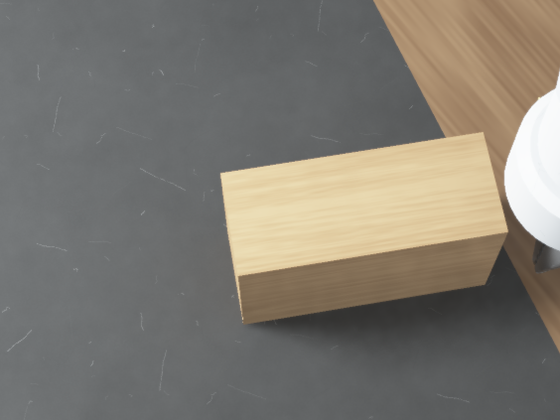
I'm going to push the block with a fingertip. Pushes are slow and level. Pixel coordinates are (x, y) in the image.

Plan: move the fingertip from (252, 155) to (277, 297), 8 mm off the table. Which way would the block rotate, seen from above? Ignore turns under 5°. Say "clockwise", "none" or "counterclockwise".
counterclockwise

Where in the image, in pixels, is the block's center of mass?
(359, 231)

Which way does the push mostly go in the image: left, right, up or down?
down
